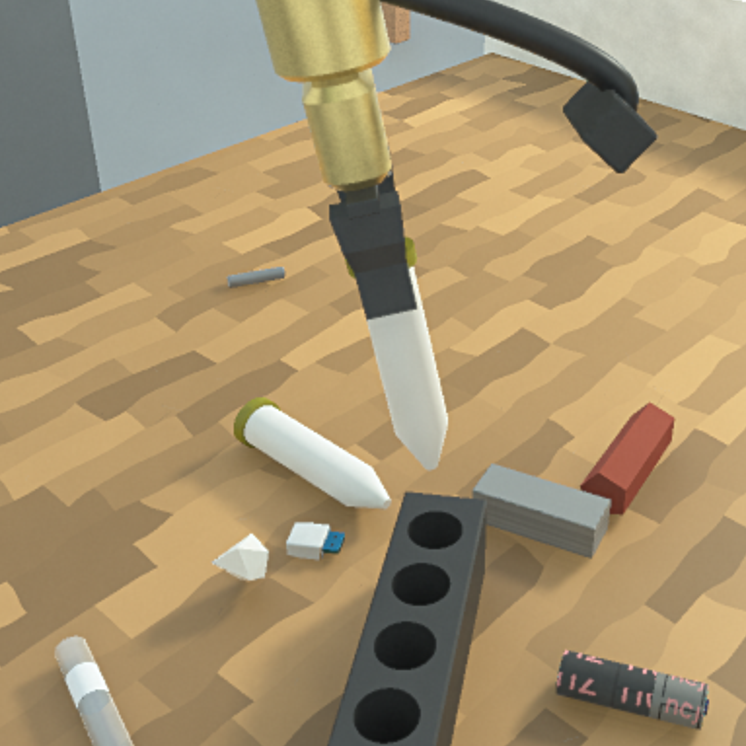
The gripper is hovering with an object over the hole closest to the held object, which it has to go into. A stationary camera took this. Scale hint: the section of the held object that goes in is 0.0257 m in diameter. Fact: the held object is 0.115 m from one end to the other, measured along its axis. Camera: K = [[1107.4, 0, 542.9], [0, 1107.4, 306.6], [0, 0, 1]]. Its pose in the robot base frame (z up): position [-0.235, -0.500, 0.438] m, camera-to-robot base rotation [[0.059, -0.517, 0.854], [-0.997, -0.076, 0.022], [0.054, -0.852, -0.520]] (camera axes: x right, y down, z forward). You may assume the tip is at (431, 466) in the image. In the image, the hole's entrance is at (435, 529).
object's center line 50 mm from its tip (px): (409, 377)
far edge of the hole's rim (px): (435, 511)
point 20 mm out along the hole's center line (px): (435, 499)
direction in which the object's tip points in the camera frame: [0.15, 0.88, 0.44]
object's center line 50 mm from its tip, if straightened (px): (431, 381)
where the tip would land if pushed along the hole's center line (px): (431, 524)

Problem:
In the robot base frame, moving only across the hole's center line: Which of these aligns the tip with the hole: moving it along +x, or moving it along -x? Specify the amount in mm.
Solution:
-x, 3.4 mm

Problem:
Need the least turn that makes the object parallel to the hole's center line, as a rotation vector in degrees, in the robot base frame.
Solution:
[12, -4, 0]

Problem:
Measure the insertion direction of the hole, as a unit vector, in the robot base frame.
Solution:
[0.00, 0.00, -1.00]

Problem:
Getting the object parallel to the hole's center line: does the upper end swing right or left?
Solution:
right

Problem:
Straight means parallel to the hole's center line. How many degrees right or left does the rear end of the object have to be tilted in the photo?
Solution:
11° right.

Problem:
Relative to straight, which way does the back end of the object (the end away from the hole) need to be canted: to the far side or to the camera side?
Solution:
Camera side

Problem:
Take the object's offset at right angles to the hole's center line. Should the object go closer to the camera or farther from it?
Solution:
Closer
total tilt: 13°
